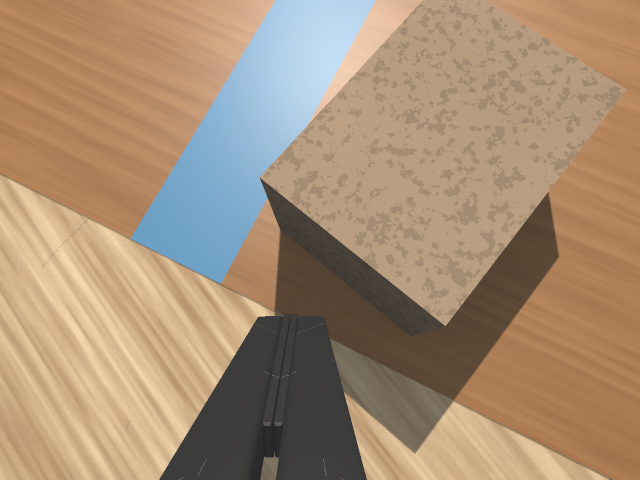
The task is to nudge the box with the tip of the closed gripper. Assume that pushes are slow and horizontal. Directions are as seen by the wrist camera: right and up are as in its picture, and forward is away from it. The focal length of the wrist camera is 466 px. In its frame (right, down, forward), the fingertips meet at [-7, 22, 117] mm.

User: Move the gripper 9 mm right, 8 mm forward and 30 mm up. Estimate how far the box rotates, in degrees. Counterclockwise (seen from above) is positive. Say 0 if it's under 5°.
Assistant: -8

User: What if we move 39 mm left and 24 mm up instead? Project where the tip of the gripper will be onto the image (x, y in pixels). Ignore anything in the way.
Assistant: [134, 231]

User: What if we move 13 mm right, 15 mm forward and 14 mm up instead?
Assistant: [339, 266]
